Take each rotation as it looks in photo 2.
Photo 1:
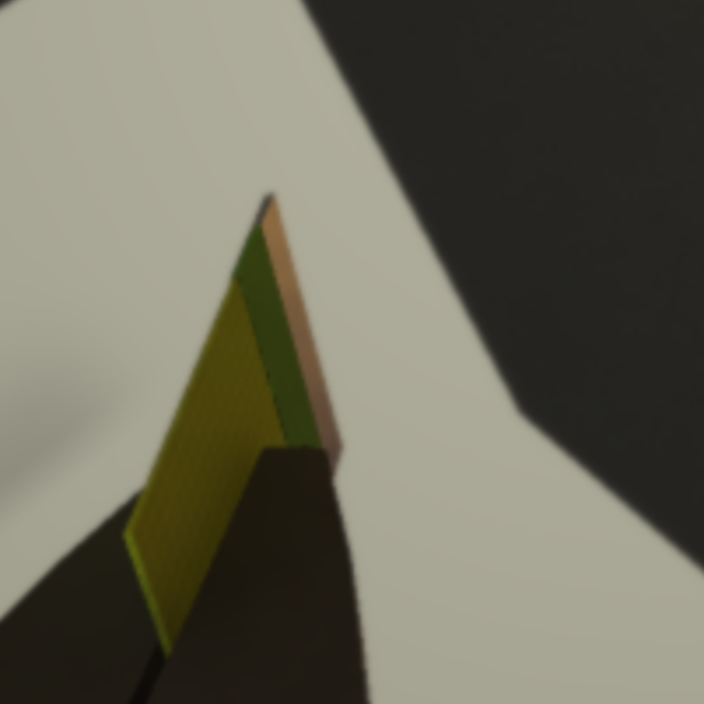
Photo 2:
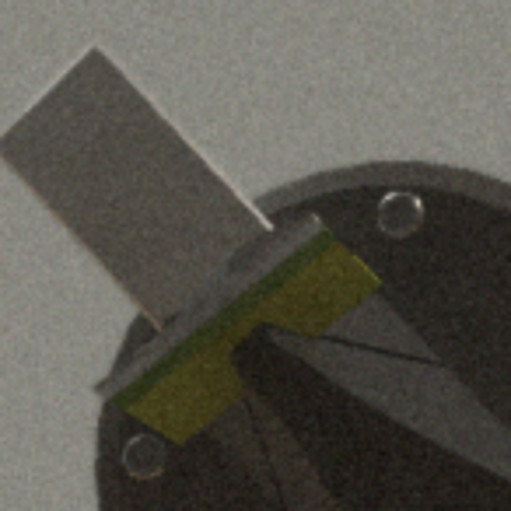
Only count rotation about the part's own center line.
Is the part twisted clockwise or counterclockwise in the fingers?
Clockwise
